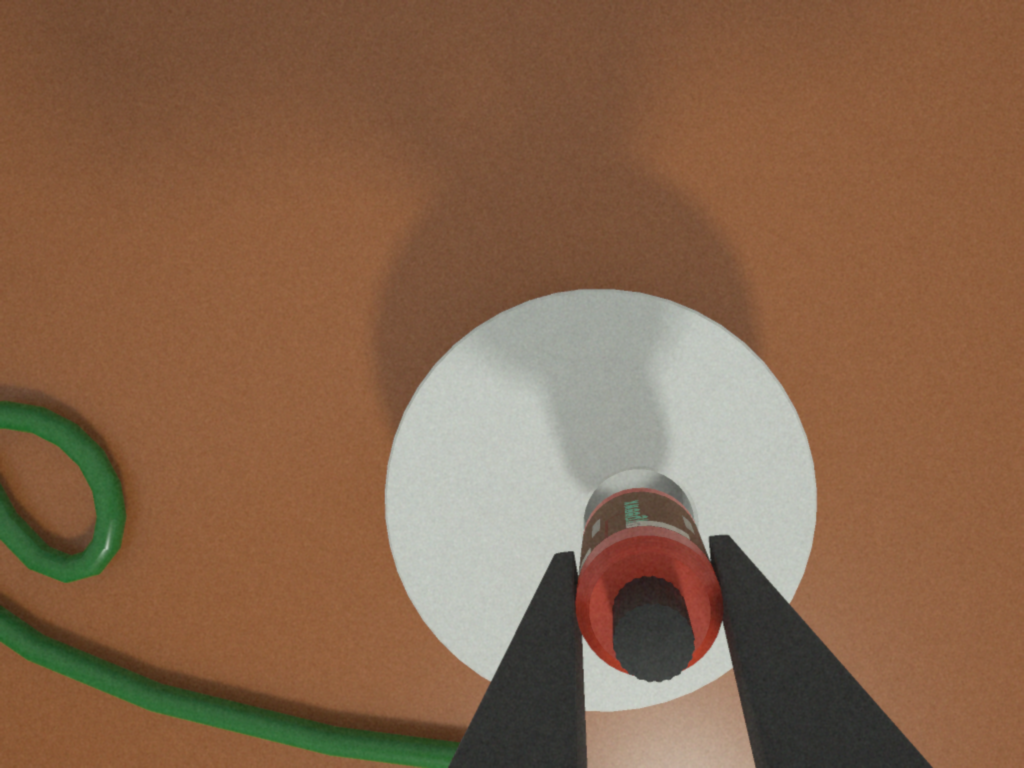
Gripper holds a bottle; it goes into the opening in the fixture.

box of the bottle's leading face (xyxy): [593, 496, 687, 587]
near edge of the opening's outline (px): [622, 472]
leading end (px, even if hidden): [640, 542]
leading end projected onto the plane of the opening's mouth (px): [633, 520]
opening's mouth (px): [639, 524]
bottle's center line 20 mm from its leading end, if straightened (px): [651, 576]
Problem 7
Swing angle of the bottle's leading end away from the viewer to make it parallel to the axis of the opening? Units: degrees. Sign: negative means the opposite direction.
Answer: -2
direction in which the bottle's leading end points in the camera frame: [0.10, -0.09, 0.99]
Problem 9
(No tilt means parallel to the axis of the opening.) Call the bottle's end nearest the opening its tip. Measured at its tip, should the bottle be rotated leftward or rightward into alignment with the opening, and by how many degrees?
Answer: Leftward, 3°
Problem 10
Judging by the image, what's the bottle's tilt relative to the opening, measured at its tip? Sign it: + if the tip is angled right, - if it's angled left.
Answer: 3°
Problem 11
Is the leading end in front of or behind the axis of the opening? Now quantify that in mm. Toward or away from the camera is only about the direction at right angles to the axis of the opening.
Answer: in front, 1.1 mm
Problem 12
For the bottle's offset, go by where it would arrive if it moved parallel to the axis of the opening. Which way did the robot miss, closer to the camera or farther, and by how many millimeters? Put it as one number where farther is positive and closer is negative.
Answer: -1.1 mm
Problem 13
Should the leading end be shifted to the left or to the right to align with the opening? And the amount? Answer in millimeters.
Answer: right, 0.8 mm
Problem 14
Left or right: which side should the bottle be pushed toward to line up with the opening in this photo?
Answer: right
